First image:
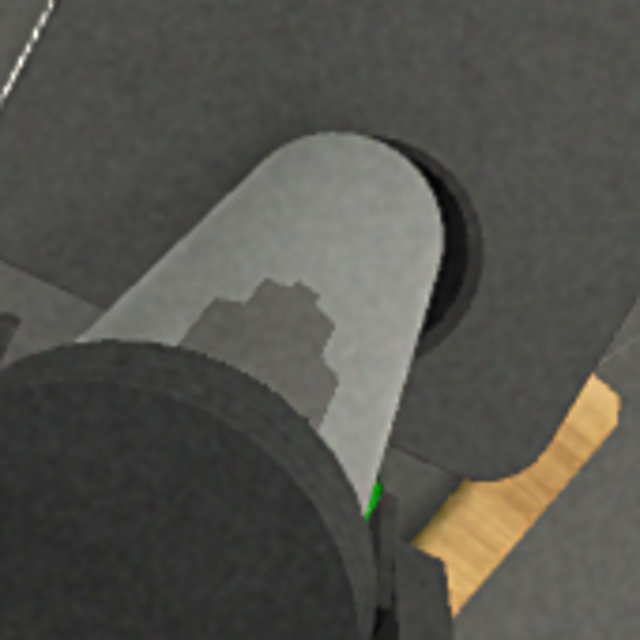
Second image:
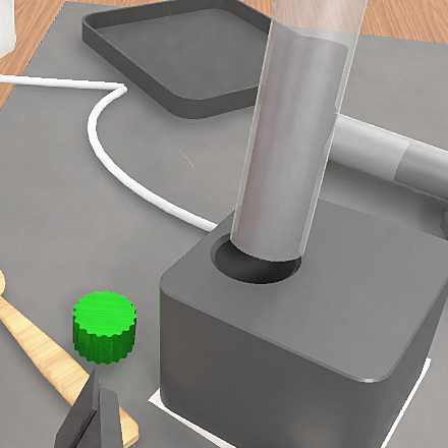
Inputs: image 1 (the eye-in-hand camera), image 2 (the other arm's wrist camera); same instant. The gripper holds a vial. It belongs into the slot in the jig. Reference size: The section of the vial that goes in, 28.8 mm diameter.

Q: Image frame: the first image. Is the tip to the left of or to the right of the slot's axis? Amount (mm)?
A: 2.3 mm left
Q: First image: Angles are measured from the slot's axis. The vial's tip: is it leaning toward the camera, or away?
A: away
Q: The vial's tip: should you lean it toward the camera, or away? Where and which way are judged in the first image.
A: toward
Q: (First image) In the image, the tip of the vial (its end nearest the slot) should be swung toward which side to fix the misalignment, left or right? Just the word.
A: left
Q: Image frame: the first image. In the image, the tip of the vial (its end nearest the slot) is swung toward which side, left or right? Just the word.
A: right
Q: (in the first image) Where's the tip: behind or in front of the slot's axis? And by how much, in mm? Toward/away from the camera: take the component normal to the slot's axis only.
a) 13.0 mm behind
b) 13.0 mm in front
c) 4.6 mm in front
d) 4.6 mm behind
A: c
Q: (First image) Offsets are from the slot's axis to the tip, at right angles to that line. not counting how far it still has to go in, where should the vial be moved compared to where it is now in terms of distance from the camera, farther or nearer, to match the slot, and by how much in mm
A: farther, 4.6 mm
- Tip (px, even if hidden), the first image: (338, 235)
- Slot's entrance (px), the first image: (359, 257)
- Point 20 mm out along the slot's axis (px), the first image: (370, 303)
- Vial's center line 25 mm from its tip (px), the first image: (315, 273)
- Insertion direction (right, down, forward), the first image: [-0.13, -0.26, 0.96]
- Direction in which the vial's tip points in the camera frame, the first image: [0.03, -0.16, 0.99]
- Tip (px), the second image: (266, 245)
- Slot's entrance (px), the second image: (255, 255)
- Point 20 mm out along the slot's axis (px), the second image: (259, 212)
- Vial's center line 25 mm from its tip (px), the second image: (279, 185)
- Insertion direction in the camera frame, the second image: [0.03, 0.80, 0.60]
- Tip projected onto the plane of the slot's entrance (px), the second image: (266, 251)
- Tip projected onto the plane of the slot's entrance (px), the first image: (337, 229)
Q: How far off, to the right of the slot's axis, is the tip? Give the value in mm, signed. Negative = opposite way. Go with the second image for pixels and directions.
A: 3.9
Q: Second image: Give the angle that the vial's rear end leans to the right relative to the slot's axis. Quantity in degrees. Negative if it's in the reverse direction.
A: 5
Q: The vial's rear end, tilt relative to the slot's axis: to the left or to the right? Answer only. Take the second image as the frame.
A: Right
